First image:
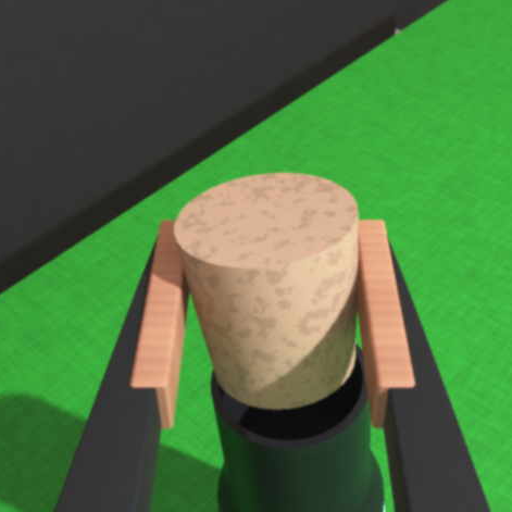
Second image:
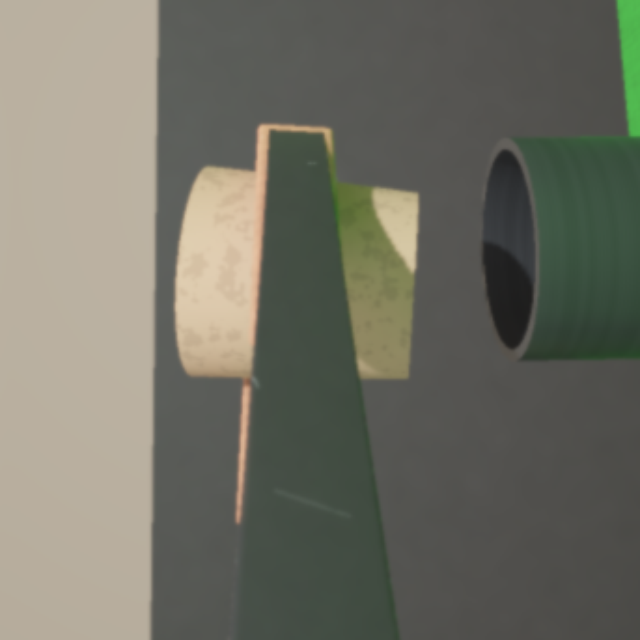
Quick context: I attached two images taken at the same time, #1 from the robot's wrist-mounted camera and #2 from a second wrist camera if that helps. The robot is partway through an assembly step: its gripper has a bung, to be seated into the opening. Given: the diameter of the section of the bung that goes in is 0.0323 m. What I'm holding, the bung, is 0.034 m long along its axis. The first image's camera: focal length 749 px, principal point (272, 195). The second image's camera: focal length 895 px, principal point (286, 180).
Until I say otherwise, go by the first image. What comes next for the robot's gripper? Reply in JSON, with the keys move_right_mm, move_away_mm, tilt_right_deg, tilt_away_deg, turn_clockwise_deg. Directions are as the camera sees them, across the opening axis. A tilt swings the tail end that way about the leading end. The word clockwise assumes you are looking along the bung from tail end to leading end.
{"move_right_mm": 0.9, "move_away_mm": 7.9, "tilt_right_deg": 2, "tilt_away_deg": -10, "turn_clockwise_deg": 0}
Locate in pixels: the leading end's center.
(284, 357)
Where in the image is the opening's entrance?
(290, 377)
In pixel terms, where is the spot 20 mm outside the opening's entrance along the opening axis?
(284, 317)
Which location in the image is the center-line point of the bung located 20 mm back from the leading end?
(273, 278)
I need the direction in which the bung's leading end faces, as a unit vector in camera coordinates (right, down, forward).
[0.11, 0.87, 0.48]
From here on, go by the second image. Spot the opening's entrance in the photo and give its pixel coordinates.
(506, 248)
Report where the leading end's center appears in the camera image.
(413, 285)
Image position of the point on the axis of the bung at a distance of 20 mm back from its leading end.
(288, 276)
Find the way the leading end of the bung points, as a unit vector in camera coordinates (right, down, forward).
[0.99, 0.06, -0.14]
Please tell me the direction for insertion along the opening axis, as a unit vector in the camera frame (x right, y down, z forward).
[1.00, -0.01, 0.02]
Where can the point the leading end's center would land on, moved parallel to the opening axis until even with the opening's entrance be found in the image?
(516, 283)
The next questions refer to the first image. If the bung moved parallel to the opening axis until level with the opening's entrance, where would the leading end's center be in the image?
(288, 406)
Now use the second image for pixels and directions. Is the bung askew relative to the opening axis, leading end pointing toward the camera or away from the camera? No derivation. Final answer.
Toward
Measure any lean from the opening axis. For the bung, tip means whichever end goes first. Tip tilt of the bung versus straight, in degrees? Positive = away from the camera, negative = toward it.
-9°
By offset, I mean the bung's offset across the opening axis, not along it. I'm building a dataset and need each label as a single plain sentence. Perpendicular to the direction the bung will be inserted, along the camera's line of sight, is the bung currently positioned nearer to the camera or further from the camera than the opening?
It is positioned nearer to the camera.
